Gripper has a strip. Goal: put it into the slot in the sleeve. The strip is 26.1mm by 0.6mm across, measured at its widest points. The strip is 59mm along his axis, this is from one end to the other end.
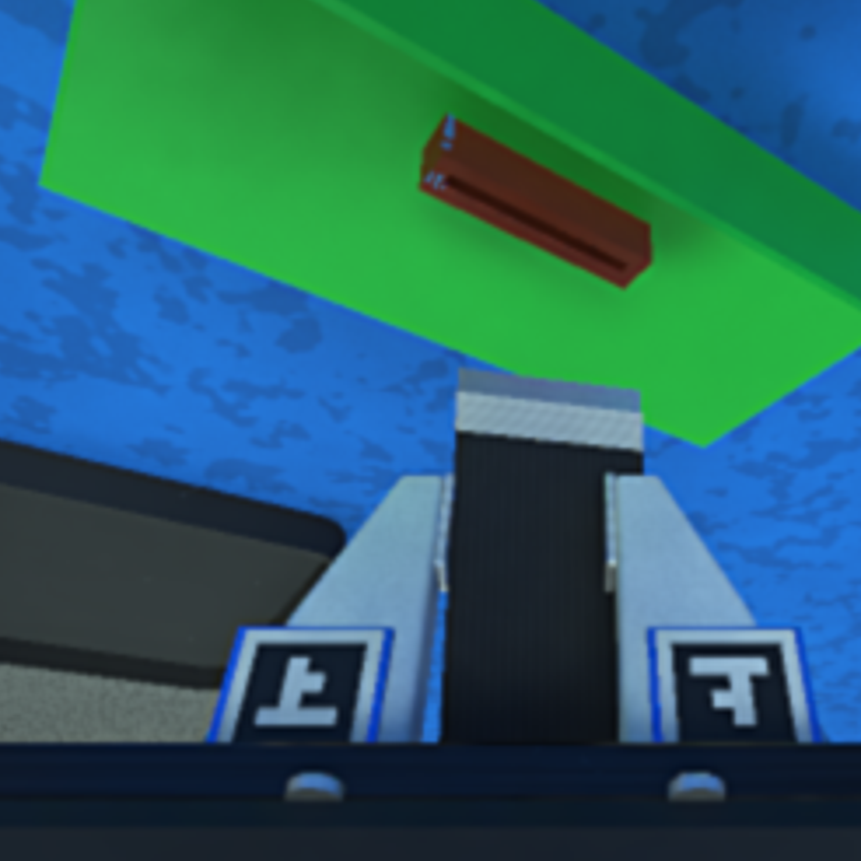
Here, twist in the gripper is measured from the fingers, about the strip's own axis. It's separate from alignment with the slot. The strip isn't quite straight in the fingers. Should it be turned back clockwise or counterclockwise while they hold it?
It should be turned back counterclockwise, 13 degrees.
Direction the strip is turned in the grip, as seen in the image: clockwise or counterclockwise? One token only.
clockwise
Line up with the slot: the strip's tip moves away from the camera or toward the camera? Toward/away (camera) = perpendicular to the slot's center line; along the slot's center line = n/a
toward
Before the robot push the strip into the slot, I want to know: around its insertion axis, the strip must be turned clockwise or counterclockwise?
Clockwise
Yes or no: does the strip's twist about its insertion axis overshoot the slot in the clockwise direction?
No
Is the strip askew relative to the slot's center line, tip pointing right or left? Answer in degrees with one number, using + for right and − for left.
0
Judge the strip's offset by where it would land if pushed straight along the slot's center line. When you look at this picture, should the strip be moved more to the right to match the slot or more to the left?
left
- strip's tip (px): (551, 380)
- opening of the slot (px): (541, 228)
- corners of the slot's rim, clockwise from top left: (451, 176), (628, 266), (620, 273), (444, 186)
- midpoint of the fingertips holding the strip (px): (530, 488)
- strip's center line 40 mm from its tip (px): (550, 650)
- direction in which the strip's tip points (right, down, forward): [-0.01, -0.90, 0.43]
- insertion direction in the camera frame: [-0.01, -0.90, 0.43]
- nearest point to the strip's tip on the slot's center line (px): (540, 300)
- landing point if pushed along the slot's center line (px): (551, 313)
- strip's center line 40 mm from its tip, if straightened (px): (548, 650)
